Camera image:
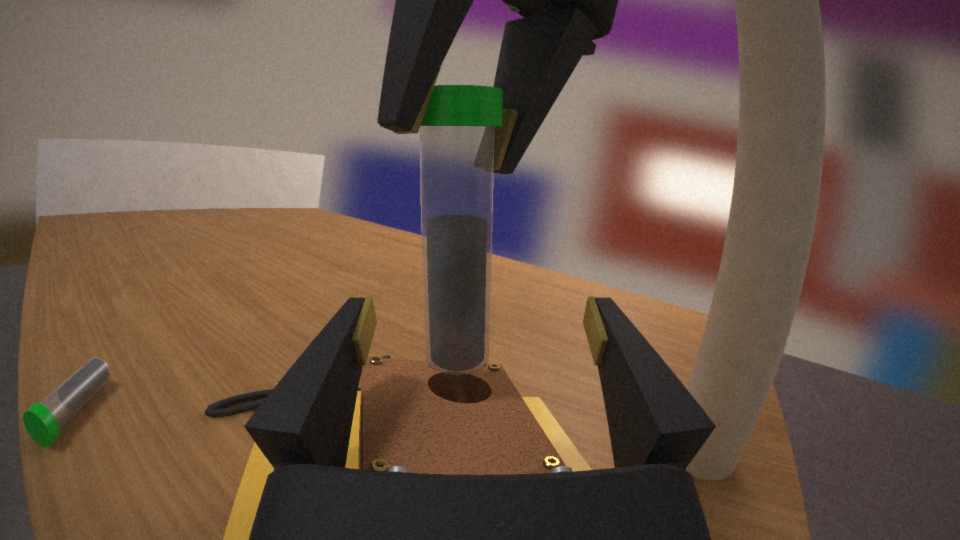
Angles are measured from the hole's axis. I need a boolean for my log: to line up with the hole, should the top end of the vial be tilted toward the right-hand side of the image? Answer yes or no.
yes
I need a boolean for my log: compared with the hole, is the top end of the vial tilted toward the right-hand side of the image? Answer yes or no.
no
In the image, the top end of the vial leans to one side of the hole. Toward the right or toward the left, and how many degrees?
Toward the left, 8°
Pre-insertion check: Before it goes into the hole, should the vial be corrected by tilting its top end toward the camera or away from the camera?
Its top end should be tilted 7° away from the camera.
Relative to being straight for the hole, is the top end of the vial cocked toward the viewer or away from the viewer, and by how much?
Toward the viewer, 7°
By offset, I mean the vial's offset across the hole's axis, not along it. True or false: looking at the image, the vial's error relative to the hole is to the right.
False
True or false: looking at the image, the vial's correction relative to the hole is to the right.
True
